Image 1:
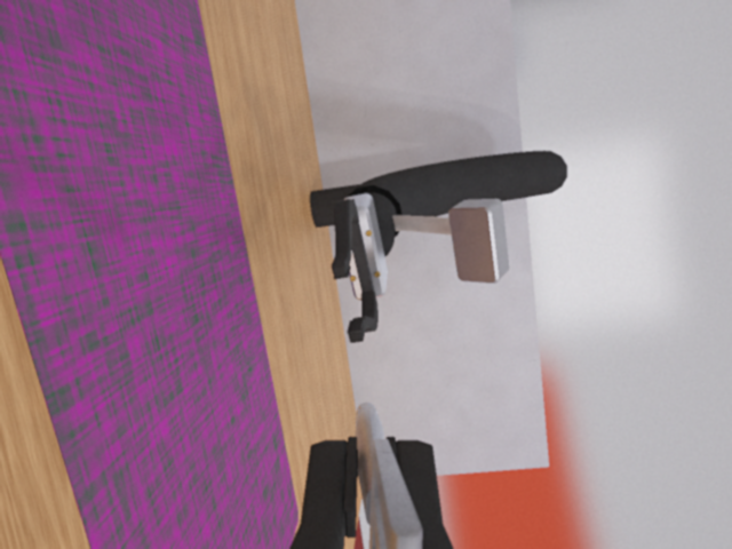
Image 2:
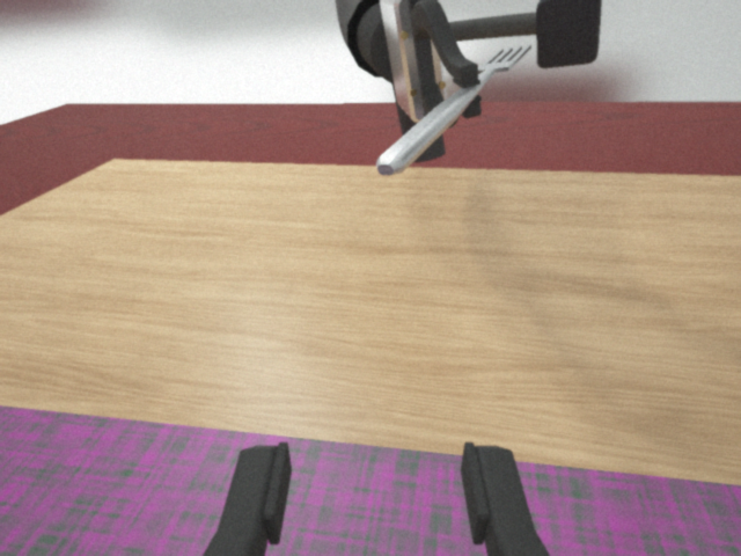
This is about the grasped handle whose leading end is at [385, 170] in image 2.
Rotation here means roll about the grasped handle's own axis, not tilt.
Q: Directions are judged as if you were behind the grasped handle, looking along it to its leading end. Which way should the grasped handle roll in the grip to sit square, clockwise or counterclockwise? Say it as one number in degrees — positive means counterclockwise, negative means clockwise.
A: +3
